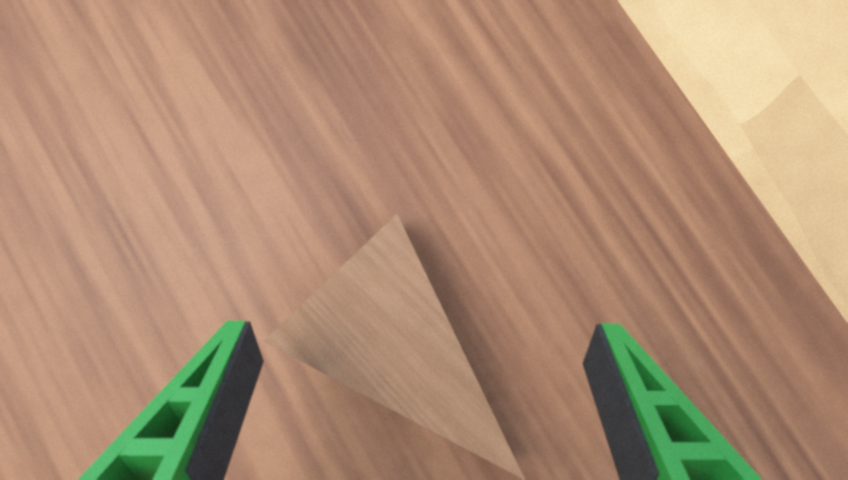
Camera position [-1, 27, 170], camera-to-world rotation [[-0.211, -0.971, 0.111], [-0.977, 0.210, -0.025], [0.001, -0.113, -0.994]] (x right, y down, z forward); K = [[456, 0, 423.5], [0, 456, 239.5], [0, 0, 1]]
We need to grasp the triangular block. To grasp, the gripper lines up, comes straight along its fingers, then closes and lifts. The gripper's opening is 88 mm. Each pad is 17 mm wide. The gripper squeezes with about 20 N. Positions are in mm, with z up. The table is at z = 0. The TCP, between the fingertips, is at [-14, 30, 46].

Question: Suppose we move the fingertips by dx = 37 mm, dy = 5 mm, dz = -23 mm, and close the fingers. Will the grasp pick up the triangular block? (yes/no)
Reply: no

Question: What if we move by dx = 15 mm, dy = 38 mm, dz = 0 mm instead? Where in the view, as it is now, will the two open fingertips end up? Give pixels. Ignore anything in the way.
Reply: [107, 318] and [436, 320]

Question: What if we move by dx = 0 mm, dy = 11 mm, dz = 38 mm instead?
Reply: [123, 377] and [605, 380]

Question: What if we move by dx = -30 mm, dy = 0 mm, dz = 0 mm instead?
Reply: [277, 457] and [617, 459]
